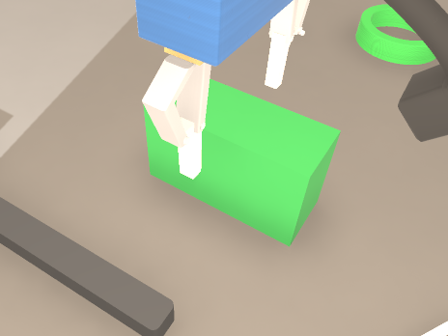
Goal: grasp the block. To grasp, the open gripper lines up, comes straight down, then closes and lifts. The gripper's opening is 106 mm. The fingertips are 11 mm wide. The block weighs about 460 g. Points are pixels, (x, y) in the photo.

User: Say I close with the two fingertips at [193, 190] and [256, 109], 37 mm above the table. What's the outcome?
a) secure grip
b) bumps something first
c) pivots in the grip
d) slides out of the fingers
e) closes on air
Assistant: a
